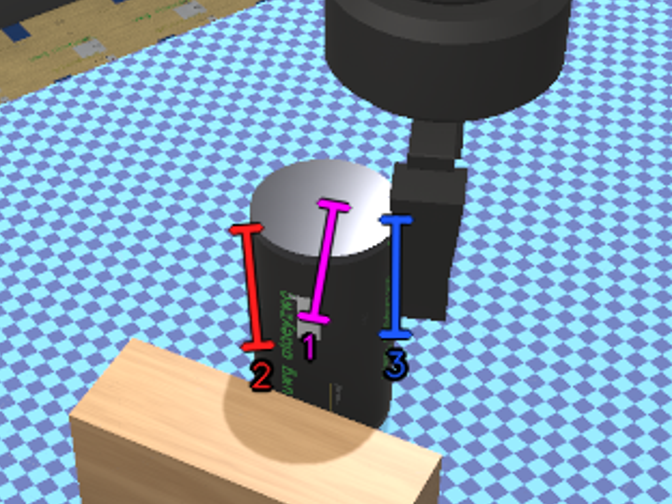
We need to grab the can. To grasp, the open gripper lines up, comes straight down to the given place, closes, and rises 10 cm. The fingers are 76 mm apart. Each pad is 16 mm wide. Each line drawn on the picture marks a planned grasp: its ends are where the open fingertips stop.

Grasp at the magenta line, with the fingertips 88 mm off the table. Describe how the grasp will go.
It's held firmly, and lifts cleanly.
